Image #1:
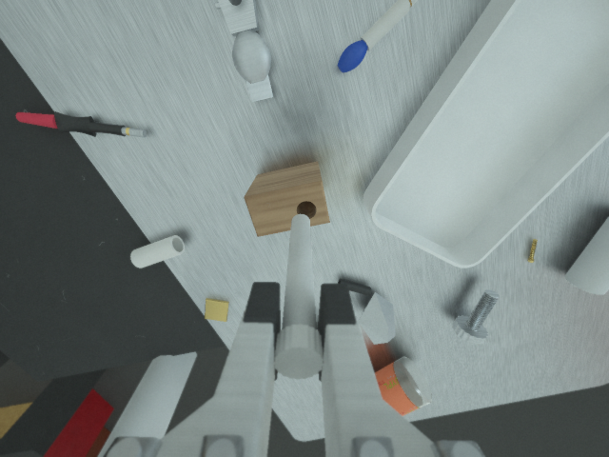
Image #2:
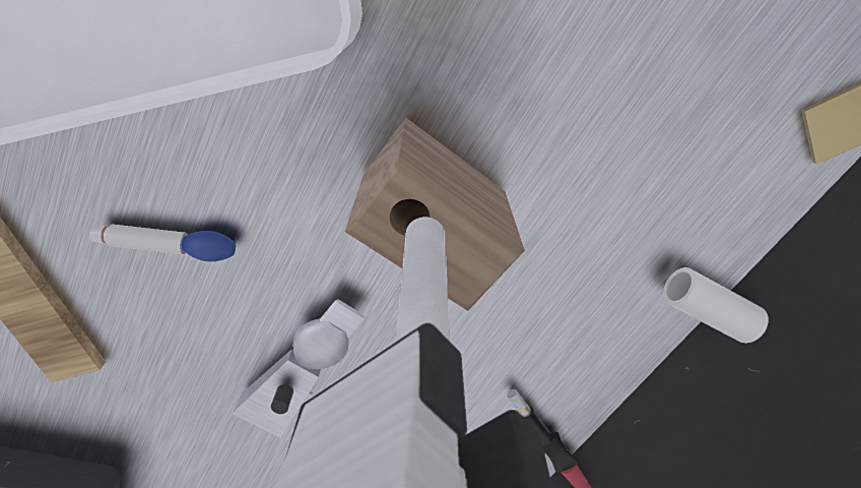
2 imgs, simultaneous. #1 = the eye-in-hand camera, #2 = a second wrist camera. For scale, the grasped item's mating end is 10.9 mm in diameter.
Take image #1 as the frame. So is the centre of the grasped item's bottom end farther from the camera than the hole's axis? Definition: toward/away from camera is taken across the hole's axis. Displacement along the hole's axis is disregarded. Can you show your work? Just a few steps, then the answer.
Image #1: tip at (300, 221), hole at (306, 210)
Image #2: tip at (425, 233), hole at (409, 217)
Let g be the gap along the axis, d the offset away from image #1's camera, and s the offset to the right in image #1
s ≈ -3.4 mm
In image #1 it looks 6.5 mm out along the axis: 0.39 g + 0.92 d + 0.03 s = 6.5
In image #2 it looks 3.9 mm out along the axis: 0.41 g - 0.65 d - 0.63 s = 3.9
Solving: g = 9.4 mm, d = 3.2 mm
Answer: yes
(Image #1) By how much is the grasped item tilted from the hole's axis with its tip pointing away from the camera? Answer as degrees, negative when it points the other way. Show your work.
Tip at (300, 221)
50 mm back along its center line: (300, 275)
If it were straight, that would be at (299, 275)
The difference has a component of 0.0 px farther from the camera
At about 1.98 px/mm, that's 0.0 / 1.98 = 0.0 mm
Its tail end leans asin(0.0 / 50) = 0° that way
Answer: 0
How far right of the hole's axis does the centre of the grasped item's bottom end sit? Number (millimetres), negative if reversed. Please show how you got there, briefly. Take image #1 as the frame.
Tip at (300, 221), hole at (306, 210)
Gap along the axis ≈ 9.3 mm
Pushed straight in, it lands at (300, 215)
Its miss has a component of 5.5 px left
Scale that way ≈ 1.64 px/mm
Offset = 5.5 / 1.64 = 3.4 mm
Answer: -3.4
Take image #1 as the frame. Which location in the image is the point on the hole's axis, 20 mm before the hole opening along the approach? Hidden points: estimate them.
(306, 225)
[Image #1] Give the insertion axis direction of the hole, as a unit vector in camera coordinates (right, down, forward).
[0.00, -0.46, 0.89]
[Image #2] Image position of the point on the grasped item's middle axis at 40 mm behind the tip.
(423, 315)
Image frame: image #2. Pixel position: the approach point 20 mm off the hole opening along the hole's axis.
(407, 249)
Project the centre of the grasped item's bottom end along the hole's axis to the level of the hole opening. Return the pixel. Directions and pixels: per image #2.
(425, 219)
